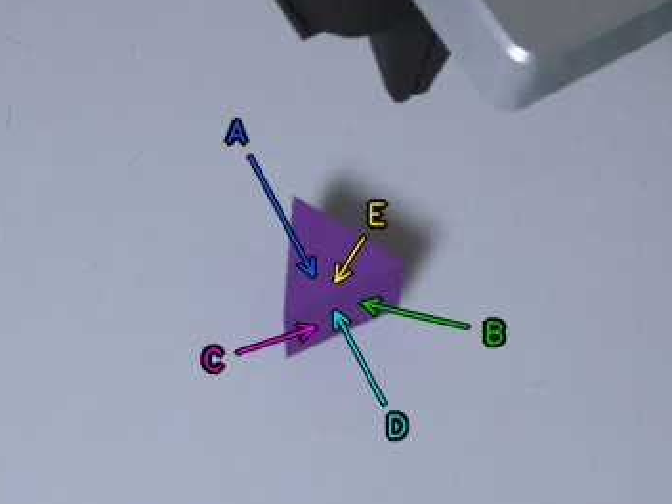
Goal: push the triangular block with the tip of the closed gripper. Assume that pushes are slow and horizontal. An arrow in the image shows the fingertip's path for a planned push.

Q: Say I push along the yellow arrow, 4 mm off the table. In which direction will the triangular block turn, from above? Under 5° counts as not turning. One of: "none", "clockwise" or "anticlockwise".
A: none
